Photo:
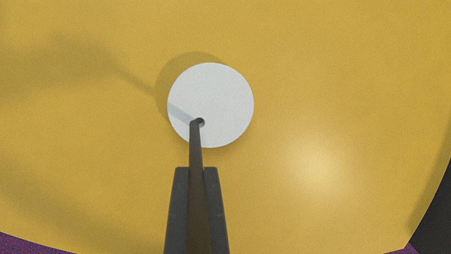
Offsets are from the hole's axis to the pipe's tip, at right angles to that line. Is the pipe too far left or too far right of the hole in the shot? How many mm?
Left, 4.1 mm
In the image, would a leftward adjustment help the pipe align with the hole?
No
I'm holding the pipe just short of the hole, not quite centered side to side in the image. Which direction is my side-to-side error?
Leftward.
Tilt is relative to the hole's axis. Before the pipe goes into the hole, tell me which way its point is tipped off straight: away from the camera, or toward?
Toward
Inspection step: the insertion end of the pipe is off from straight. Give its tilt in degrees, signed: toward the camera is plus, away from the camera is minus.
2°
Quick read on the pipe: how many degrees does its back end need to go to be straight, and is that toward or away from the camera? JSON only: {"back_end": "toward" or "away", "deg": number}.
{"back_end": "toward", "deg": 2}
